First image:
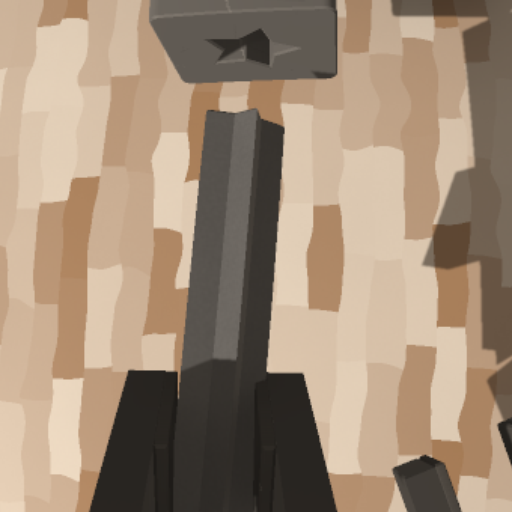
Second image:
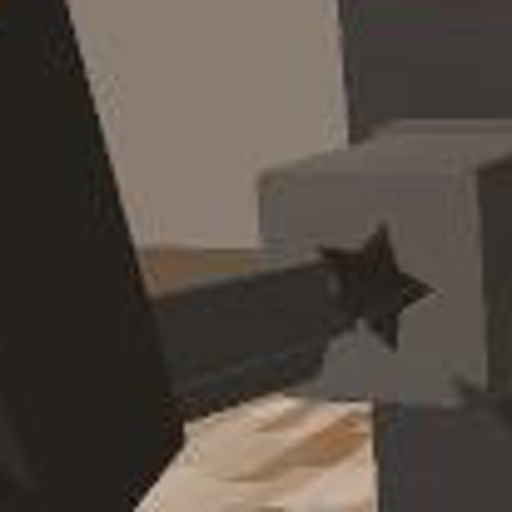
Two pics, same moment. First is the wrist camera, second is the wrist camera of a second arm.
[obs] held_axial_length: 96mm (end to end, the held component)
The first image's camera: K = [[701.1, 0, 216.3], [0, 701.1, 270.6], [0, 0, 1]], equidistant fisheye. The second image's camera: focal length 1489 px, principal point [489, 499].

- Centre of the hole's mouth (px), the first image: [250, 50]
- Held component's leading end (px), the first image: [241, 121]
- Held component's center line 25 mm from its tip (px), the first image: [230, 247]
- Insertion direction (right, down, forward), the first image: [0.01, -0.99, 0.12]
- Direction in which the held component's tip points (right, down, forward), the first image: [0.09, -0.98, 0.17]
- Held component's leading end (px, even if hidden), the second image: [308, 314]
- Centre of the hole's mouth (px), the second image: [371, 290]
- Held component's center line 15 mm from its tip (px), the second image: [243, 332]
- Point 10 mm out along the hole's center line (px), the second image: [338, 305]
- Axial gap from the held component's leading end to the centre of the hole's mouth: 15.1 mm
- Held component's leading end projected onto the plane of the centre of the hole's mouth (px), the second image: [360, 290]
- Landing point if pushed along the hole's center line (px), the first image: [242, 50]

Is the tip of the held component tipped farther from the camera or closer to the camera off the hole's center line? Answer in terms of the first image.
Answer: Farther

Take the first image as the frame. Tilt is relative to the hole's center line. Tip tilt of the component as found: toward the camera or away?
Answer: As found, the tip is tilted 3° away from the camera.

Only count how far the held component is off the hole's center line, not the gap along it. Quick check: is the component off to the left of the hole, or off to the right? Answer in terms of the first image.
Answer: It's off to the left.

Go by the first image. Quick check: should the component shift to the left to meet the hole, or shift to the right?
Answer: It should shift to the right.

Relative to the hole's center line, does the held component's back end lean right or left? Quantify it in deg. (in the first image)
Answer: 4° left

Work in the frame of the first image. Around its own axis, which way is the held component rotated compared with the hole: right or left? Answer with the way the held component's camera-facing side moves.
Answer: Right

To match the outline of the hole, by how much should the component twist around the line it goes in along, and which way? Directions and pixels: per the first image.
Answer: Anticlockwise, 9°.
